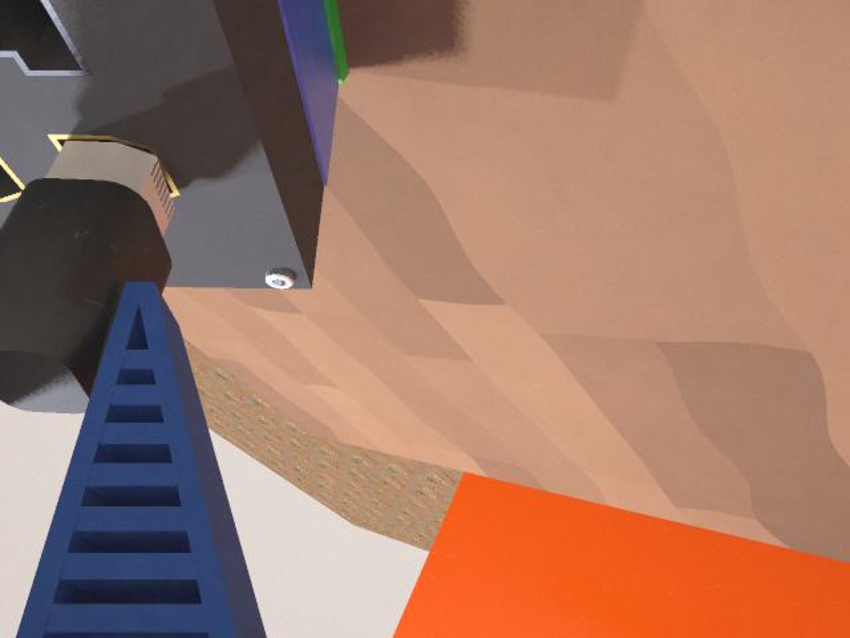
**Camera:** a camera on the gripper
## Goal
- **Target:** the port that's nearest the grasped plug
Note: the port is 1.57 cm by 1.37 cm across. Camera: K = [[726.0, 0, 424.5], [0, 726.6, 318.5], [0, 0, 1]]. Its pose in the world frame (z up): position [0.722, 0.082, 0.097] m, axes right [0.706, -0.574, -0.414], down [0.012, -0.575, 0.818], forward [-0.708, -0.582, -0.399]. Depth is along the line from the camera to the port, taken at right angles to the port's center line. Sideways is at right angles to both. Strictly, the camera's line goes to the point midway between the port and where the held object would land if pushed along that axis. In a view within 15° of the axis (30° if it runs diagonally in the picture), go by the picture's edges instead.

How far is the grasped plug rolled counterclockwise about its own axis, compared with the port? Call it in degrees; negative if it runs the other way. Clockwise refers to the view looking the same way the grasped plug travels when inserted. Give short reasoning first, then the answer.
Across its tip, its midline runs from (84, 178) to (166, 181)
Matched to the port, that would run from (85, 179) to (165, 180)
So it's rolled about 2° clockwise
Answer: -2
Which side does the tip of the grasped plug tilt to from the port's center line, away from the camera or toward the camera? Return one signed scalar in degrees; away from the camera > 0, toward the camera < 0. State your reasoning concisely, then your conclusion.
If it were straight, the grasped plug would be seen about 57° from end-on
It's seen about 47° from end-on
Its tail end leans 57 - 47 = 10° toward the camera, so its tip points away from the camera
Answer: 10
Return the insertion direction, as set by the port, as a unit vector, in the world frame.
[-0.30, 0.23, -0.92]
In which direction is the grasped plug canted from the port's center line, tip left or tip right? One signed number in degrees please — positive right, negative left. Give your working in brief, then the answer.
Tip at (125, 179)
30 mm back along its center line: (57, 327)
If it were straight, that would be at (79, 350)
The difference has a component of 26.3 px left
At about 7.96 px/mm, that's 26.3 / 7.96 = 3.3 mm
Its tail end leans asin(3.3 / 30) = 6° that way, so its tip points right
Answer: 6
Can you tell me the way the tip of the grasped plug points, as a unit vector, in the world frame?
[-0.41, 0.06, -0.91]
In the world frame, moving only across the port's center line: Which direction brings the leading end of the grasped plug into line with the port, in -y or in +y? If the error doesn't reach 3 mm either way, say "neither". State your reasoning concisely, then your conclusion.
Move right ≈ -1.0 mm, along [0.33, -0.88, -0.33]
Move away from the camera ≈ 0.7 mm, along [-0.89, -0.41, 0.19]
y: -1.0 × -0.88 + 0.7 × -0.41 = 0.6 mm
Answer: neither
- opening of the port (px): (120, 171)
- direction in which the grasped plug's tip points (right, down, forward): [0.05, -0.78, 0.62]
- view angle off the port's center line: 56°
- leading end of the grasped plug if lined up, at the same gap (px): (118, 180)
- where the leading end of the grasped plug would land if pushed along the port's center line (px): (127, 171)
